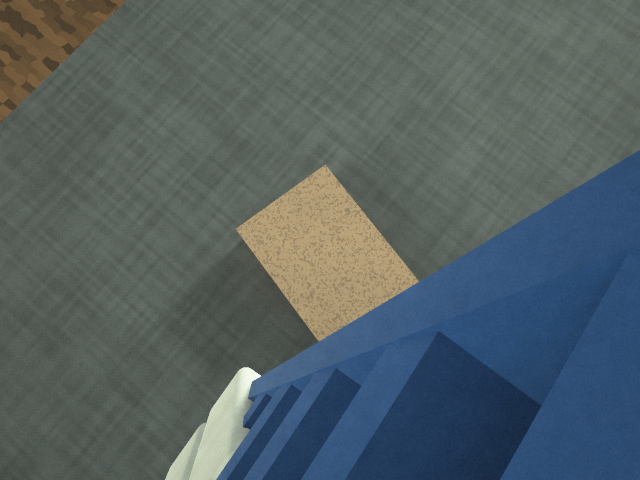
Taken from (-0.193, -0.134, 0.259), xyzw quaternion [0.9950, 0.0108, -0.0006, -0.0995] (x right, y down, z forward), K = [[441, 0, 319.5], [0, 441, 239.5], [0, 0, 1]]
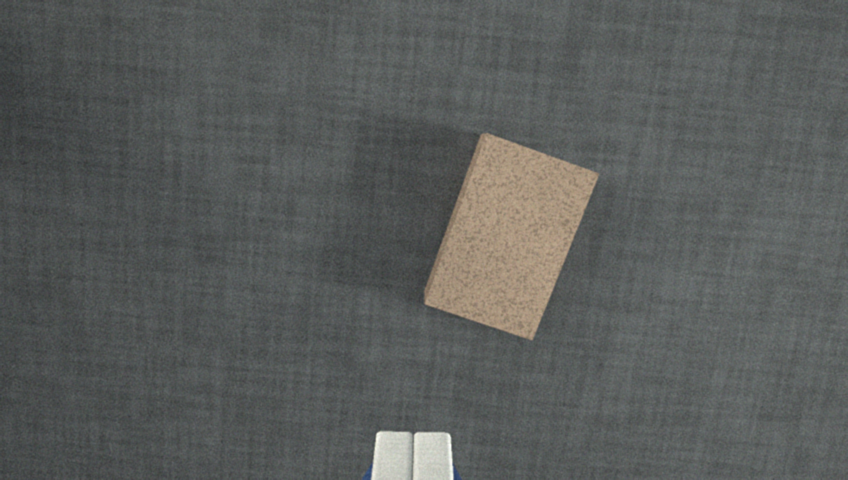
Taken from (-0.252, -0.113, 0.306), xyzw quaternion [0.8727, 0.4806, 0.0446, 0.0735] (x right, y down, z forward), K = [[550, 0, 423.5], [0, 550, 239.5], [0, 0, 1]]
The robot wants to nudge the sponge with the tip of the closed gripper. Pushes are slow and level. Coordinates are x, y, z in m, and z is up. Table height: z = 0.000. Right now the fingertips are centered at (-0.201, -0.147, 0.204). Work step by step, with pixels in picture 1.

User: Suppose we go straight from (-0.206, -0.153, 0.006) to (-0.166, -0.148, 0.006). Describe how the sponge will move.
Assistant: Center of mass: (332, 267)
Path: (295, 364) to (367, 355)
Looking along the push, its line passes 0.050 m right of the center of mass.
Pushing on the right turns it counterclockwise.
Answer: It slides, and turns counterclockwise by about 25° (seen from above).
